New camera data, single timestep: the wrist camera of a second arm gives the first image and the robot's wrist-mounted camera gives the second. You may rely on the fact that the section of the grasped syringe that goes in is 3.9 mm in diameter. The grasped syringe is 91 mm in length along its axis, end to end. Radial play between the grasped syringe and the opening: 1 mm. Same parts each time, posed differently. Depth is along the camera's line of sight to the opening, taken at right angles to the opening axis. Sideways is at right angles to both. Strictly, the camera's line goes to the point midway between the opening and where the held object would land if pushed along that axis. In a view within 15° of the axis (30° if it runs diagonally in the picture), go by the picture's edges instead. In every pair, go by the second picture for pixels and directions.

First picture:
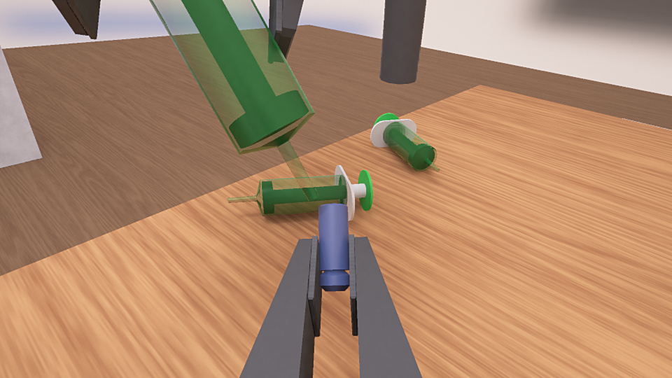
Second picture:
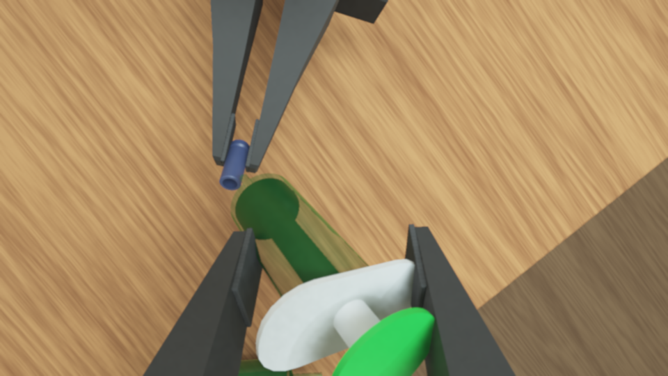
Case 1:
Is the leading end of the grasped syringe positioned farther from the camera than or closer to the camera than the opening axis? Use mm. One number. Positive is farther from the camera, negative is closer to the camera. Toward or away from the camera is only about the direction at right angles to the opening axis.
-6.6

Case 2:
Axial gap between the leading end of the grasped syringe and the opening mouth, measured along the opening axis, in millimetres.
1.0 mm

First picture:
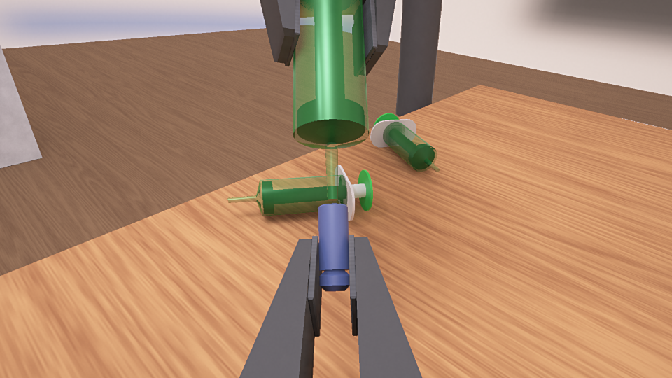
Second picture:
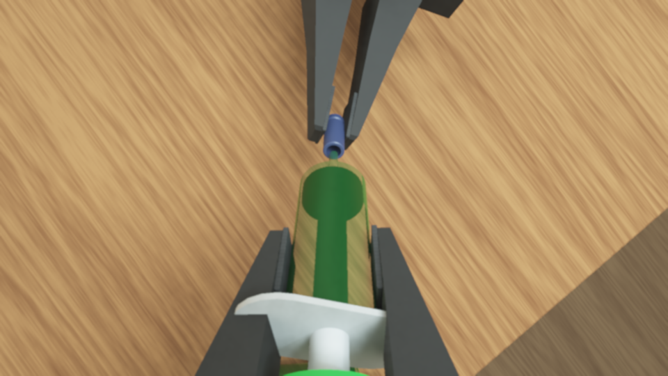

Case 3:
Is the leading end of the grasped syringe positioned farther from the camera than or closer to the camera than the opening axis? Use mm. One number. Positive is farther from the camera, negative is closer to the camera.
0.0

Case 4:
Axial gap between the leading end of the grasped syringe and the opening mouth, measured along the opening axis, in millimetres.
2.0 mm

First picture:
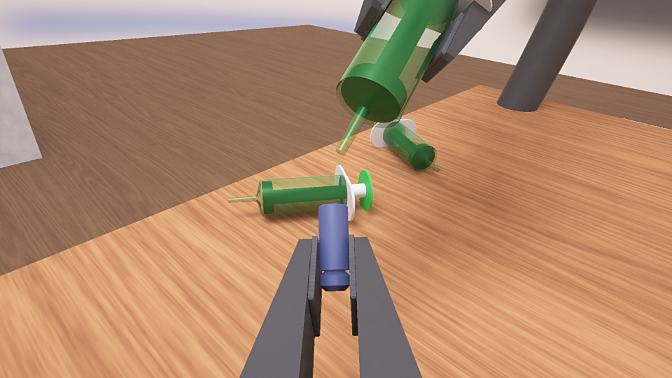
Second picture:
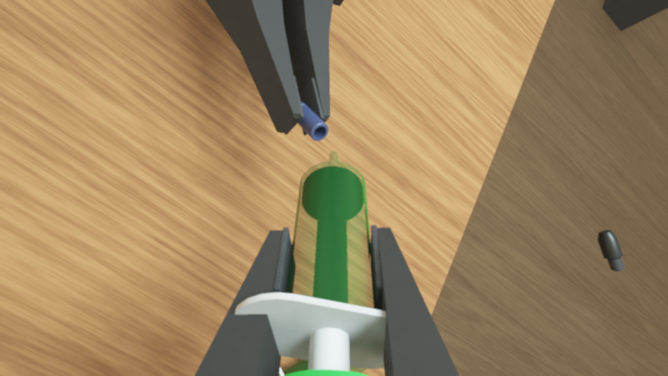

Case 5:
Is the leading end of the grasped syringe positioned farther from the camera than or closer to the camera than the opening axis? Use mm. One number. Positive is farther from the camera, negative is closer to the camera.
-1.6

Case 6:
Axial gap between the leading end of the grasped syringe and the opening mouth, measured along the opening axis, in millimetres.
16.9 mm

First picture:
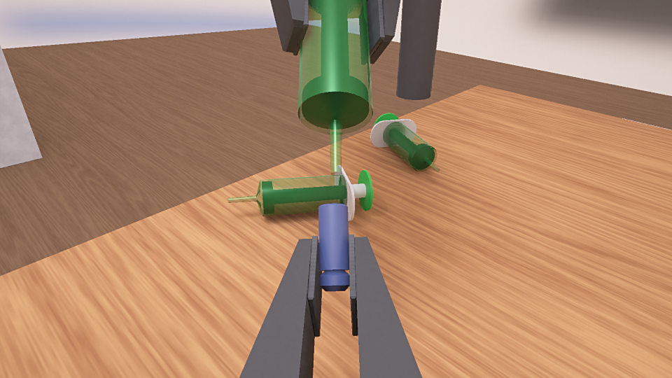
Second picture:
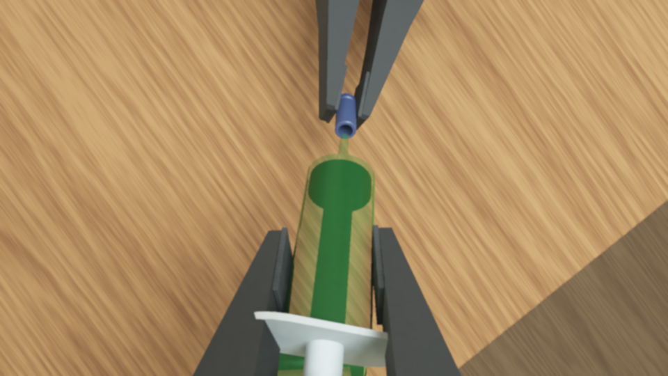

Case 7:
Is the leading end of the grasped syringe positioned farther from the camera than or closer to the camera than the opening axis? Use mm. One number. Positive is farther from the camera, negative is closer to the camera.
-3.4

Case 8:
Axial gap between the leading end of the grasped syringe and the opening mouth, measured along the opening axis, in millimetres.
8.9 mm
